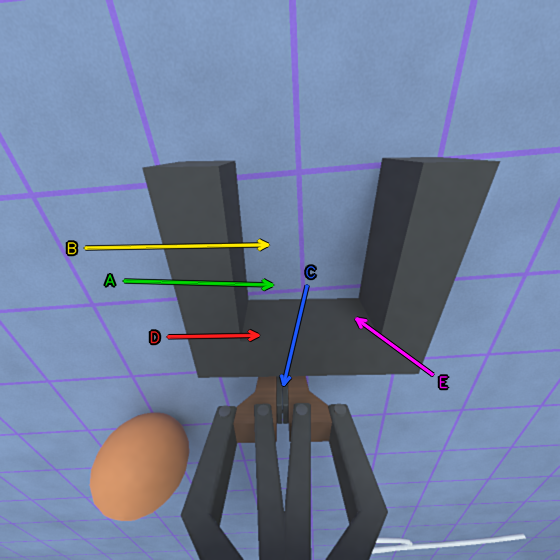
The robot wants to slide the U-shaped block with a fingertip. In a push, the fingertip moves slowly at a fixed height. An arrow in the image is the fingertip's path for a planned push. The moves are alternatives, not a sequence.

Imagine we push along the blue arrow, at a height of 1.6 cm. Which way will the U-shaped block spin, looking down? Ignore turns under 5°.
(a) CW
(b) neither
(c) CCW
b

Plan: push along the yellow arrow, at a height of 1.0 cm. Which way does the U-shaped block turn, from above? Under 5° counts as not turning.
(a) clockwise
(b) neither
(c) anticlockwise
a
